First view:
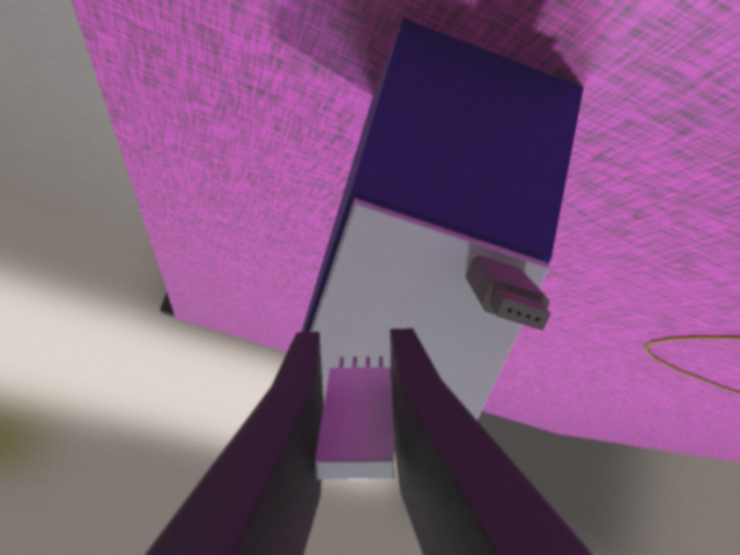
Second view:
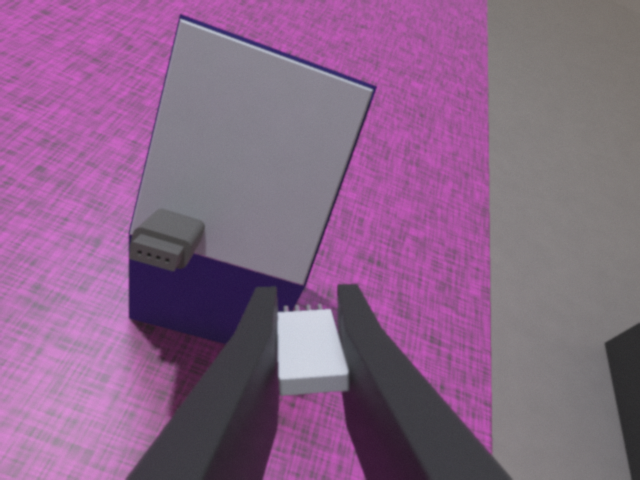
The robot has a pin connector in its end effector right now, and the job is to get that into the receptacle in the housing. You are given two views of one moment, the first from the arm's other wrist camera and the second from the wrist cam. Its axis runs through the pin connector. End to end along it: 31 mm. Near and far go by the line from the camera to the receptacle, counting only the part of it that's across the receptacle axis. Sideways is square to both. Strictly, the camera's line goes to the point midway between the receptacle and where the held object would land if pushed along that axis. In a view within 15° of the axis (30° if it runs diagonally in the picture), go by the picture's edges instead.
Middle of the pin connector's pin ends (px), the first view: (361, 358)
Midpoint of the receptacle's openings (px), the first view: (523, 314)
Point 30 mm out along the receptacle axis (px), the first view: (569, 375)
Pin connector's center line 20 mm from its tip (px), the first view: (357, 421)
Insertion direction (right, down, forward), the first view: [-0.03, -0.33, 0.94]
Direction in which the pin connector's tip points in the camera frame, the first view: [0.01, -0.37, 0.93]
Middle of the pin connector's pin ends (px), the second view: (302, 306)
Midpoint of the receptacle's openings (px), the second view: (153, 256)
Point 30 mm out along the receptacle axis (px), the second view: (113, 304)
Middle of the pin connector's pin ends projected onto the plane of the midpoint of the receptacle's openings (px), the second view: (301, 263)
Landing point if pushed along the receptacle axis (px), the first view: (359, 305)
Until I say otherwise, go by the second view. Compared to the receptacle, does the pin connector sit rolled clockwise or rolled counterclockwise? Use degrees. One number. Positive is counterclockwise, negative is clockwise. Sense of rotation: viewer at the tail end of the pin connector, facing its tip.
20
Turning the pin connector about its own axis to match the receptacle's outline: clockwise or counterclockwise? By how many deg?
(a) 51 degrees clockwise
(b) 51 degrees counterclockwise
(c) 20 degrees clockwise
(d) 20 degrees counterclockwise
c
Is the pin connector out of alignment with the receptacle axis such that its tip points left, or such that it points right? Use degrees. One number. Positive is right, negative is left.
-1
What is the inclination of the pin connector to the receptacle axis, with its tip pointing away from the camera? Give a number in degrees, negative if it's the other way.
3
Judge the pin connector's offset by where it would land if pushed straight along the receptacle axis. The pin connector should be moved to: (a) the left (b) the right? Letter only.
a
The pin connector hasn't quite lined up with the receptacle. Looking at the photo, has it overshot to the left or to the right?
It has overshot to the right.
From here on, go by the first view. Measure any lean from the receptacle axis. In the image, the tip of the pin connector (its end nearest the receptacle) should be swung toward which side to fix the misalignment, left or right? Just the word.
left
